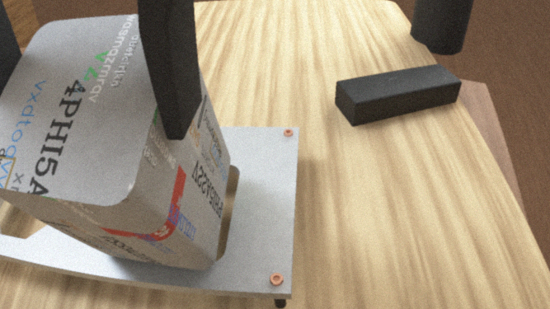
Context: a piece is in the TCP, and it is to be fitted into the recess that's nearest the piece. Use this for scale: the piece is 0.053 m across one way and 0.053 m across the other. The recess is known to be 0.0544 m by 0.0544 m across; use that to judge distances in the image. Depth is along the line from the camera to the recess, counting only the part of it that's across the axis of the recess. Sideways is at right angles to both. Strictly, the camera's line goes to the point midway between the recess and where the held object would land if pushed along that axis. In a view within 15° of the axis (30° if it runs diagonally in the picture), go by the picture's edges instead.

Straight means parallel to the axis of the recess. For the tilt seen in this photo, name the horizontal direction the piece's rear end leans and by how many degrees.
Left, 10°
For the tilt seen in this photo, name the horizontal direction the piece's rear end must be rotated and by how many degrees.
Right, 10°
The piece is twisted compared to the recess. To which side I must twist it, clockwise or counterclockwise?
Counterclockwise
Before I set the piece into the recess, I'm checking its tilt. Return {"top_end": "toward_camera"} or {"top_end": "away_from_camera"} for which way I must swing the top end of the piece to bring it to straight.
{"top_end": "away_from_camera"}
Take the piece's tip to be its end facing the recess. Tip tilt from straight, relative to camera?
18° away from the camera.
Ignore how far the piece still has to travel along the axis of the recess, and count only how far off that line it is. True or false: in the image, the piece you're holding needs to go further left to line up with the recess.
False
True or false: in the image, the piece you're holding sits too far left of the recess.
True
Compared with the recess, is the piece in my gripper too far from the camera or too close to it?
It's too close to the camera.
